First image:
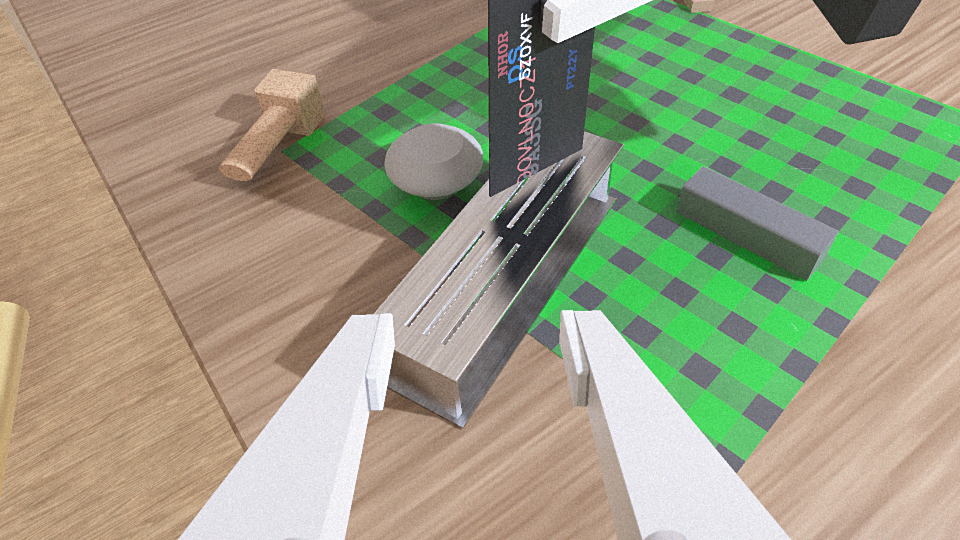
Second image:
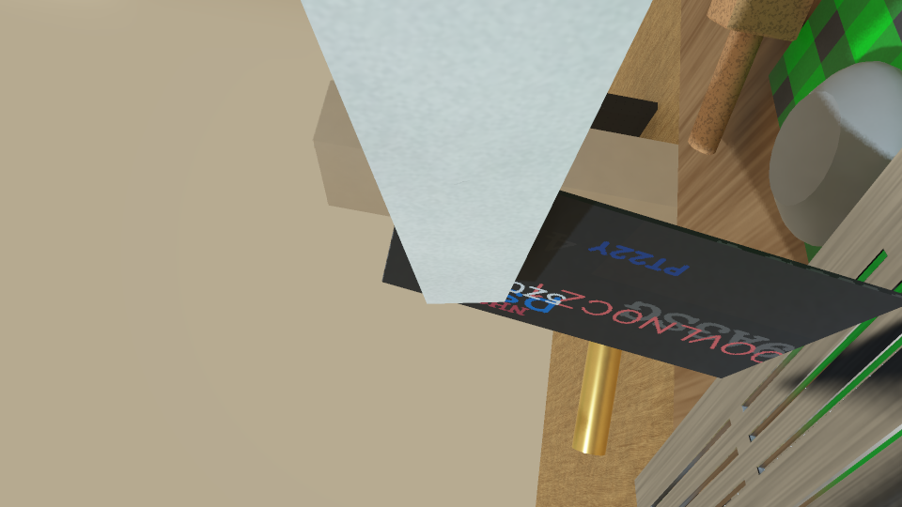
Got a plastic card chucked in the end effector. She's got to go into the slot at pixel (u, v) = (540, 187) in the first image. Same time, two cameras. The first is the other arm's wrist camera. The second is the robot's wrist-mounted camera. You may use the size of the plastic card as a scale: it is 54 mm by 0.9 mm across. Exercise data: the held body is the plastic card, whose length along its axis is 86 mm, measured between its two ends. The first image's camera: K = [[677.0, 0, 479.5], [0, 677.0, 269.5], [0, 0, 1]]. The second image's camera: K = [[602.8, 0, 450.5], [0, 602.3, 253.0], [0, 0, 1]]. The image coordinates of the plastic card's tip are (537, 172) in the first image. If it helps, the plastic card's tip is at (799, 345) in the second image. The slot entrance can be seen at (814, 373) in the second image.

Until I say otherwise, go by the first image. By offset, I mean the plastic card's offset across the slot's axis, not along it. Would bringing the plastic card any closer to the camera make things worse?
No
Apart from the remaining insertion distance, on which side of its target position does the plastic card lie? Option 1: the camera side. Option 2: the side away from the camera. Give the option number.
2
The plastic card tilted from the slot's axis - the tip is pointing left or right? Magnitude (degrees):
1 degree left
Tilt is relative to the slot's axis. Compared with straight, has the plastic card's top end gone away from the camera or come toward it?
Away
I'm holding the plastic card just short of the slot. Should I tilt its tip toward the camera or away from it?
Away from the camera.
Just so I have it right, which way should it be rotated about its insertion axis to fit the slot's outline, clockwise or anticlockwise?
Anticlockwise
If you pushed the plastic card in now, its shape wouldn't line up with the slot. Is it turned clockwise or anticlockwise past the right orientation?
It's turned clockwise past it.
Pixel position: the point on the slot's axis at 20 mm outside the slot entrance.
(541, 151)
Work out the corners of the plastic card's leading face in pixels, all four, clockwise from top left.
(491, 195), (578, 149), (580, 150), (493, 196)
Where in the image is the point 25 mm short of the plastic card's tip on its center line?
(540, 121)
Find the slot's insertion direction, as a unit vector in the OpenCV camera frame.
[0.05, 0.64, 0.77]
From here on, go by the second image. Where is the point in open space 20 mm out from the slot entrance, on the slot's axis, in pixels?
(719, 356)
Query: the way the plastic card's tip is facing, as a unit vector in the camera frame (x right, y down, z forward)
[0.96, 0.28, 0.07]
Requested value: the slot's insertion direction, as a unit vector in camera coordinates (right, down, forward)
[0.98, 0.18, 0.01]
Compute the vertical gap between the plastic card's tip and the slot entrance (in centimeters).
0.42
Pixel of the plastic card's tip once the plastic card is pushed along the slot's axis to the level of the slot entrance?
(819, 349)
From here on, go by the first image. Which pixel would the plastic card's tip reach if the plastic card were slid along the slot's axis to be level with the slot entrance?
(537, 179)
